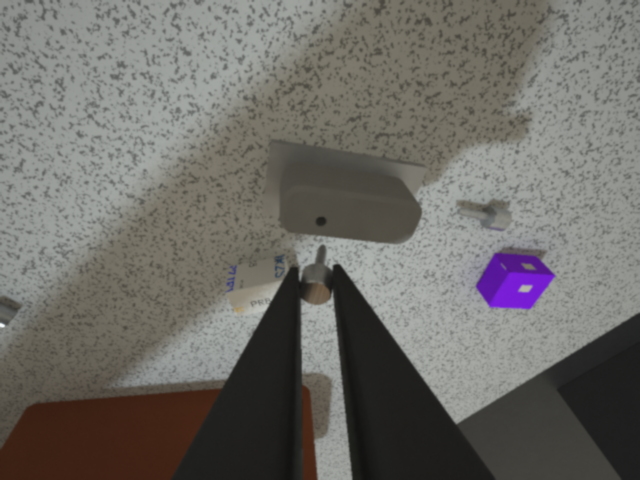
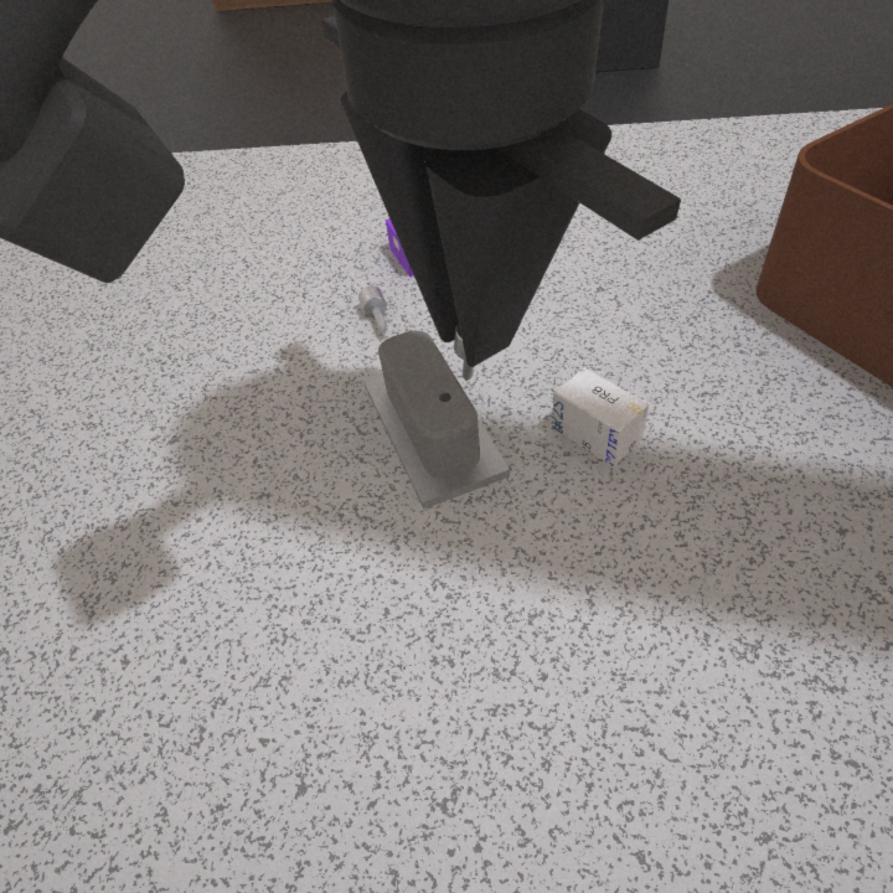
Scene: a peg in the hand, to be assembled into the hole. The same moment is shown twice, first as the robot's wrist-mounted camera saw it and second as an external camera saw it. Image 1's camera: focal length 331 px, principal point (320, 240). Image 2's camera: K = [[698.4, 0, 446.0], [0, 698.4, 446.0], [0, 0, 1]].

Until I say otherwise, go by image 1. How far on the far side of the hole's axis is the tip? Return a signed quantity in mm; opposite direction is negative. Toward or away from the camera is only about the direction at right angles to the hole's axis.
11
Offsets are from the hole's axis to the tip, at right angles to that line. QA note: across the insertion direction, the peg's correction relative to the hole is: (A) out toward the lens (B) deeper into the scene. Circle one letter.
A
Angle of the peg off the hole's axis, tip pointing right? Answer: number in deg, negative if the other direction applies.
12
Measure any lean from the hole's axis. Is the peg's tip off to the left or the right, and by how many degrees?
The right, 12°
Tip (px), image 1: (322, 246)
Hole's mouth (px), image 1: (321, 222)
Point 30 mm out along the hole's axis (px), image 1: (330, 267)
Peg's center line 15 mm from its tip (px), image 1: (319, 269)
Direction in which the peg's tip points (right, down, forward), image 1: [0.11, -0.58, 0.81]
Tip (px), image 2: (467, 377)
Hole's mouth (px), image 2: (445, 396)
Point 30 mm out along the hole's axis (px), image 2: (438, 337)
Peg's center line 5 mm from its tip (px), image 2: (468, 370)
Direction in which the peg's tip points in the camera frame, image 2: [-0.04, 0.50, 0.87]
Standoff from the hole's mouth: 3 mm
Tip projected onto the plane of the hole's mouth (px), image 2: (467, 383)
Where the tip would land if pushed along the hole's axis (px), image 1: (322, 242)
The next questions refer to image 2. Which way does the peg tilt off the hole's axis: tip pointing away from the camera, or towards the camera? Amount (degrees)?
11° away
